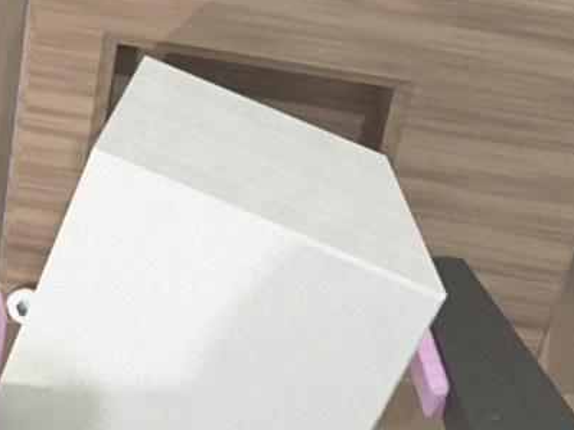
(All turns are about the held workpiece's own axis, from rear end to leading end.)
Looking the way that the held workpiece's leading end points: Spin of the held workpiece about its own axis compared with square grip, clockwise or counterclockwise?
clockwise
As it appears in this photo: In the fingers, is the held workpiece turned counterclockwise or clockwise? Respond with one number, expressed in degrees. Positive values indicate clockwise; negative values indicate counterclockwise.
27
